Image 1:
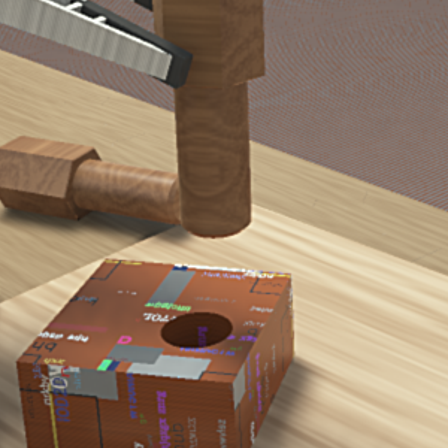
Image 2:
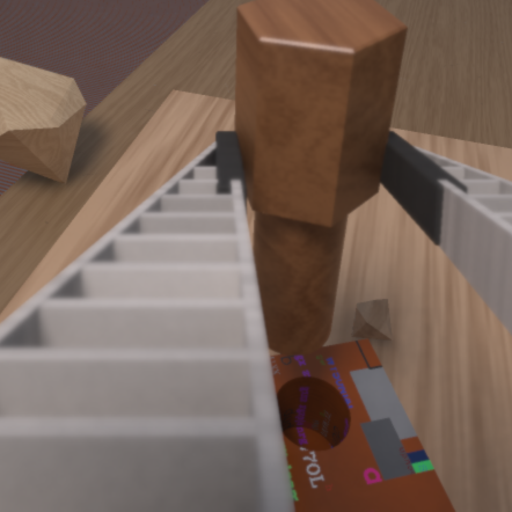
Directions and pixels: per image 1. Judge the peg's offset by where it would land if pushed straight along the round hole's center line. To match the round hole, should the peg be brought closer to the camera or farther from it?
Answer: Closer
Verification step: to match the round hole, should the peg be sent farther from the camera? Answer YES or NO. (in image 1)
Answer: NO
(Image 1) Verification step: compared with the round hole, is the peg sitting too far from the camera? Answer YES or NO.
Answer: YES
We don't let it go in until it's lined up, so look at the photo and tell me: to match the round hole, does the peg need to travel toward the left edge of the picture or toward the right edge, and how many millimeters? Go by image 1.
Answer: Toward the left edge, 8.4 mm
